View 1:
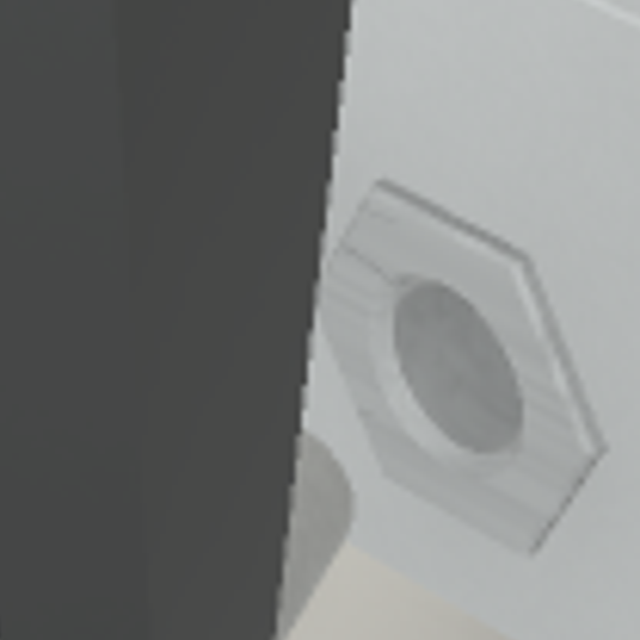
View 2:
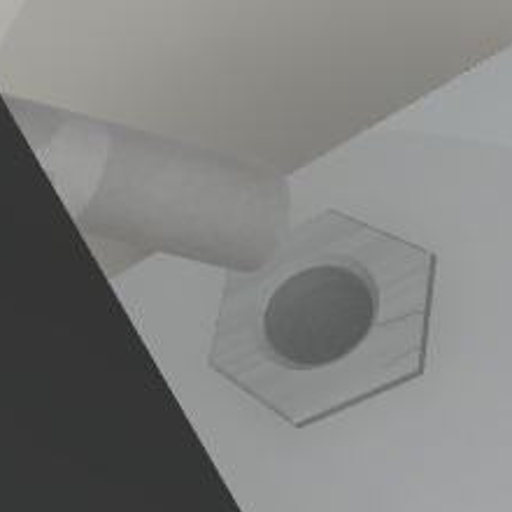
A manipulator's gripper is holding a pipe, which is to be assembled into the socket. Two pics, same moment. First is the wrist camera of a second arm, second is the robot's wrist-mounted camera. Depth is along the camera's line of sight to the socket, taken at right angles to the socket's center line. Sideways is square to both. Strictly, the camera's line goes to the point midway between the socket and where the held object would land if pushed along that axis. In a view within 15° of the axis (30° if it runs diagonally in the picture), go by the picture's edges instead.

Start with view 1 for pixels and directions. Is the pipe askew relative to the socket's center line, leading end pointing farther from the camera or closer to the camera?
farther
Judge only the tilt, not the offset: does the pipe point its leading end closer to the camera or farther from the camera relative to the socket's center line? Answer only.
farther
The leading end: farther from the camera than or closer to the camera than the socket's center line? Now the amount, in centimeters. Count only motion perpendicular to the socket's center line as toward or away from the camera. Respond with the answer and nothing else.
farther, 0.31 cm
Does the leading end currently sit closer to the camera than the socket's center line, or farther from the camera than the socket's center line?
farther
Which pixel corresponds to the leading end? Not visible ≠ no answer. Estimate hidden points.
x=267, y=488
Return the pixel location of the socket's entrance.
x=445, y=376
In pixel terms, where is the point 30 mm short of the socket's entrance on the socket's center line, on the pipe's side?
x=41, y=617
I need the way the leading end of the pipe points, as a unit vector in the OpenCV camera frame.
[0.32, -0.65, 0.69]
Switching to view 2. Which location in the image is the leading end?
x=252, y=217
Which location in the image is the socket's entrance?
x=310, y=309
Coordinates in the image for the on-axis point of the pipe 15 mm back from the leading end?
x=100, y=178
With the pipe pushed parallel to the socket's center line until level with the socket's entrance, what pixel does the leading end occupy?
x=321, y=279
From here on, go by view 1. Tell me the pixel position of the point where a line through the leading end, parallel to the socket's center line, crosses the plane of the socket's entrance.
x=420, y=397
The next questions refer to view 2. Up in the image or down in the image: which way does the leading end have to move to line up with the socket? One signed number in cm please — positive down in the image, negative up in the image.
0.27
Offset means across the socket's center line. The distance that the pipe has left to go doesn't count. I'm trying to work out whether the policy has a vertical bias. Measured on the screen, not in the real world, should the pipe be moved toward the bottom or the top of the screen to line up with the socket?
Bottom
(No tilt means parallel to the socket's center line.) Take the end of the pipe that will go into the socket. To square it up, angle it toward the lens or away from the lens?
Away from the lens
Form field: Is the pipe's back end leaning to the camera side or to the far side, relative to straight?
The back end leans 9° to the far side.
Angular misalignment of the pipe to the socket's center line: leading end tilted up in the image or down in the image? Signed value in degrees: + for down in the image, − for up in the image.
-24
